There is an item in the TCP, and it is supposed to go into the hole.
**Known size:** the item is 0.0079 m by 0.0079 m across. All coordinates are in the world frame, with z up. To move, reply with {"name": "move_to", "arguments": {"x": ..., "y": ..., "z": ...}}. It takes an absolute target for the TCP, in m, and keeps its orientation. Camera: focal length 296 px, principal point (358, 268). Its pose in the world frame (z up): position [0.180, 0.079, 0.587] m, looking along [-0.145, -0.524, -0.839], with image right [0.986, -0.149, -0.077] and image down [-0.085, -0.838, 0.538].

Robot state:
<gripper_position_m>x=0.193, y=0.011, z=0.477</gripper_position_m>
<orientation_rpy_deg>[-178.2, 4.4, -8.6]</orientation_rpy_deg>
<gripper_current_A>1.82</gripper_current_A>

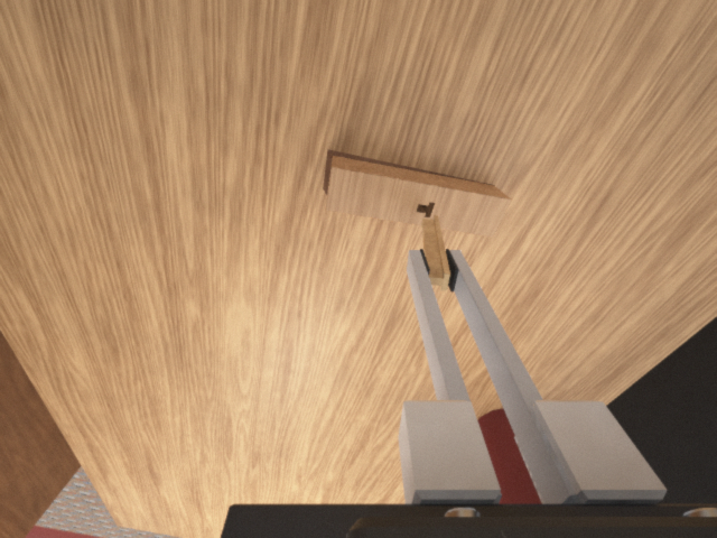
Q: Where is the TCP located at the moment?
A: x=0.193, y=0.011, z=0.477

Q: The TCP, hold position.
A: {"name": "move_to", "arguments": {"x": 0.193, "y": 0.011, "z": 0.477}}

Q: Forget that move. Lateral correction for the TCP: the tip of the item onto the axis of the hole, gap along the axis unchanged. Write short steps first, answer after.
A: Now at x=0.193, y=0.011, z=0.477
Move by x=0.000, y=0.003, z=0.000
x: 0.193 + 0.000 = 0.193
y: 0.011 + 0.003 = 0.014
z: 0.477 + 0.000 = 0.477
So: {"name": "move_to", "arguments": {"x": 0.193, "y": 0.014, "z": 0.477}}
